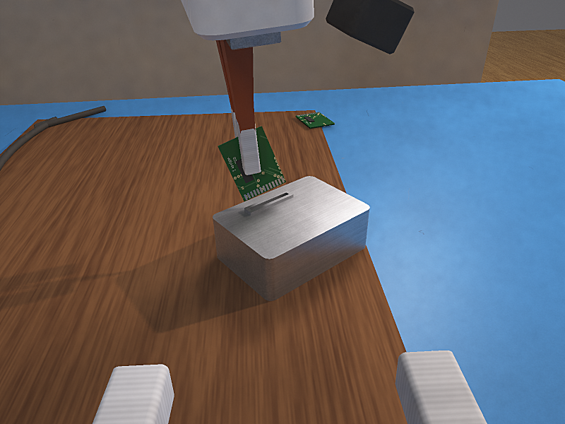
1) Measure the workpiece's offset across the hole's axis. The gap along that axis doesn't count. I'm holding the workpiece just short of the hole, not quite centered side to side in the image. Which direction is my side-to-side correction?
Rightward.

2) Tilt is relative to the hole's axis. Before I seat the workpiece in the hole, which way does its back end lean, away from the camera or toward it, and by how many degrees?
Away from the camera, by 11 degrees.

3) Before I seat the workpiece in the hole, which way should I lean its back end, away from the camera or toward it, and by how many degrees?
Toward the camera, by 11 degrees.

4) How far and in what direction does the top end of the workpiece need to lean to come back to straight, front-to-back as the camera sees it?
11° toward the camera

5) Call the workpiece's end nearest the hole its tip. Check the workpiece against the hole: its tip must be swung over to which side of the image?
Left

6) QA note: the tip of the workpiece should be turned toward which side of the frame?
Left
